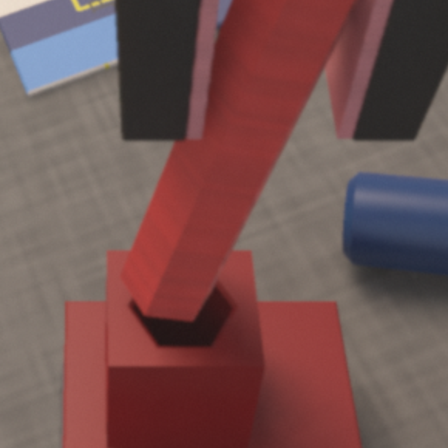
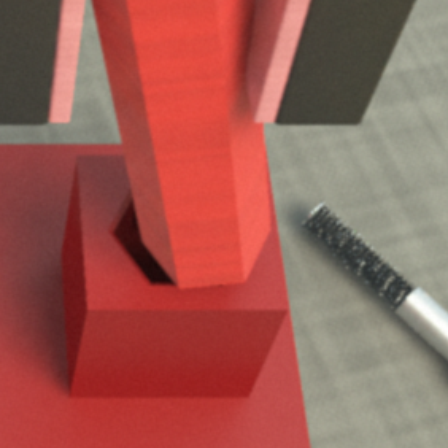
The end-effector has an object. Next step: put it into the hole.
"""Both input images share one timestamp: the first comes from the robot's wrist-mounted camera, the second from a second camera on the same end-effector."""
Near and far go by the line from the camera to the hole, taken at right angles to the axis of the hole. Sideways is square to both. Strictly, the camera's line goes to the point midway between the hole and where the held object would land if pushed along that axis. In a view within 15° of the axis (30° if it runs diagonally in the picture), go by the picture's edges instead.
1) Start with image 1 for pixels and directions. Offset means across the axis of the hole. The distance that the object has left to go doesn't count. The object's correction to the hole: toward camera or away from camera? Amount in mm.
Toward camera, 2 mm.

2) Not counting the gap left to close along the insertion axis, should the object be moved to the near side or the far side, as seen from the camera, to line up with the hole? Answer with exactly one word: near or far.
near

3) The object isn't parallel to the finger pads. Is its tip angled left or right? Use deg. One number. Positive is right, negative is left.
-12

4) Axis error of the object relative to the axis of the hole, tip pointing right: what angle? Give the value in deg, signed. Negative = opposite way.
-12

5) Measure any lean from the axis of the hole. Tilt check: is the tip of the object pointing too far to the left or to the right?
left

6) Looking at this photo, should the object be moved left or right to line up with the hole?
It should be moved right.

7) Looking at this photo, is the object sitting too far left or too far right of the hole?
It's sitting too far left.

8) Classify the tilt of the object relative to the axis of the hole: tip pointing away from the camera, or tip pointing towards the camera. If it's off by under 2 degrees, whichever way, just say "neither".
towards
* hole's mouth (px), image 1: (182, 305)
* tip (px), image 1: (166, 282)
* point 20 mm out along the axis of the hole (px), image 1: (190, 230)
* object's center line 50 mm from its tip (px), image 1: (266, 63)
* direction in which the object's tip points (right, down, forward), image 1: [-0.21, 0.69, 0.69]
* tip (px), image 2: (206, 235)
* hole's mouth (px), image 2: (179, 229)
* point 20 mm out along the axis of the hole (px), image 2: (203, 145)
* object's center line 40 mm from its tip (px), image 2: (181, 58)
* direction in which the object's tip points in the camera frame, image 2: [0.21, 0.54, 0.81]
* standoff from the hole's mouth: 3 mm
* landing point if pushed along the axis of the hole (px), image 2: (202, 246)
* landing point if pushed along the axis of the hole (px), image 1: (165, 293)

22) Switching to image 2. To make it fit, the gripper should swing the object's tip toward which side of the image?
Left

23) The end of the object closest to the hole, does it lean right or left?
It leans right.
